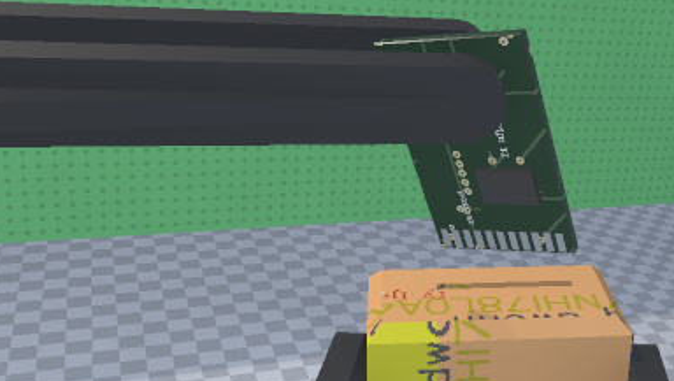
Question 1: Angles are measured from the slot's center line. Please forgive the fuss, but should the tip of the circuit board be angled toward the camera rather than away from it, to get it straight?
Yes

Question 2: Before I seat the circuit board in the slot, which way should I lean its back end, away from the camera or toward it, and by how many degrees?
Away from the camera, by 12.1 degrees.

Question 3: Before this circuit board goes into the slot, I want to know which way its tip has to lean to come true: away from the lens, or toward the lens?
Toward the lens

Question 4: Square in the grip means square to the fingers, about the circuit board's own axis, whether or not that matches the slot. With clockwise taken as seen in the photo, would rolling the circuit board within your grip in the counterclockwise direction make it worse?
No

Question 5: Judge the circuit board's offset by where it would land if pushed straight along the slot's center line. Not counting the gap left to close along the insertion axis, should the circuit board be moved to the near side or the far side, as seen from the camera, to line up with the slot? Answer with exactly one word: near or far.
far

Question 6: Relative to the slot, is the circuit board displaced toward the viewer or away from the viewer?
Toward the viewer

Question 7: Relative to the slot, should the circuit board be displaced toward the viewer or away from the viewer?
Away from the viewer

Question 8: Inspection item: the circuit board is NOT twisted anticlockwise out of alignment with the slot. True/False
True

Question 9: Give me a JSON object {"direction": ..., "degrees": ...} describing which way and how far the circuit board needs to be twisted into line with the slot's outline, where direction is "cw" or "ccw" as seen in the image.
{"direction": "ccw", "degrees": 29.7}

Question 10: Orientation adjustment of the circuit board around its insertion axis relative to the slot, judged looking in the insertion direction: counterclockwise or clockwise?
counterclockwise

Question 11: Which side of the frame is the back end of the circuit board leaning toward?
Left
